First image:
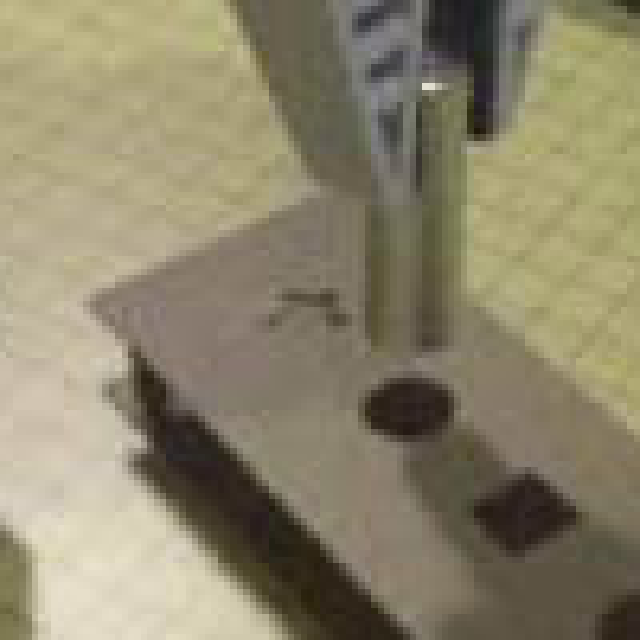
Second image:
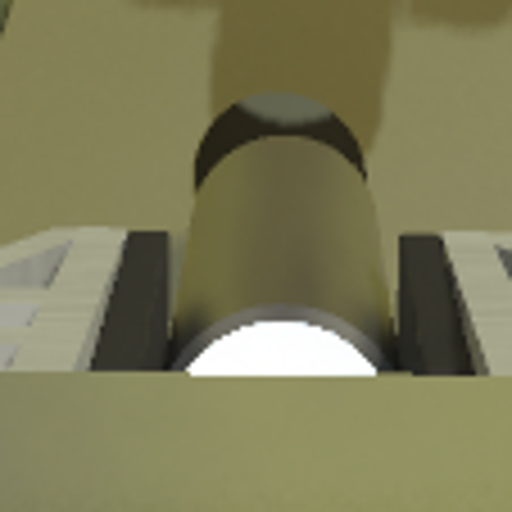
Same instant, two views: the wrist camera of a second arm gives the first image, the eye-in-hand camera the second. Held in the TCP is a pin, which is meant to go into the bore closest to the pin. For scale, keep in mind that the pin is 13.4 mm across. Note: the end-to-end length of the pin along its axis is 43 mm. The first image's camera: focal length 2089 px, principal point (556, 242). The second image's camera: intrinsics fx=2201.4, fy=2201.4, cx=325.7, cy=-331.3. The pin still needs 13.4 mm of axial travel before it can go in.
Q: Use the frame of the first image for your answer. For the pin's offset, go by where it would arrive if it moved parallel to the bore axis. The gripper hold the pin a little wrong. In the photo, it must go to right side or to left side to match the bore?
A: Left side
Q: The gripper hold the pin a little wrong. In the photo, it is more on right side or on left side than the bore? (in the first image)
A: Right side
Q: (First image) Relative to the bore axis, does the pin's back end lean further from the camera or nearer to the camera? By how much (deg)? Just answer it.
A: Further, 4 deg
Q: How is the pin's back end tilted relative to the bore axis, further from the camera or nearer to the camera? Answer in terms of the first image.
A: Further
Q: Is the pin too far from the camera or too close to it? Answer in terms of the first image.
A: Too far from the camera, by 1.3 mm.
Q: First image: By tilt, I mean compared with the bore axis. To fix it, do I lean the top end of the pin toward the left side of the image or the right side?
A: Left side
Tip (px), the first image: (413, 330)
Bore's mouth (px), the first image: (409, 407)
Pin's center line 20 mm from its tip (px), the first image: (415, 209)
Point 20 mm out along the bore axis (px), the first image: (402, 300)
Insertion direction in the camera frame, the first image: [0.00, 0.78, 0.62]
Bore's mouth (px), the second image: (279, 180)
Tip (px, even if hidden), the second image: (284, 226)
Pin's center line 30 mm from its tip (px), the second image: (282, 359)
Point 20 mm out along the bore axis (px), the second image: (248, 248)
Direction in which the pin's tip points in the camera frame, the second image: [-0.02, 0.00, 1.00]
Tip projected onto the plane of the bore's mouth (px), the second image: (301, 182)
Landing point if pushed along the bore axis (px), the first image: (417, 401)
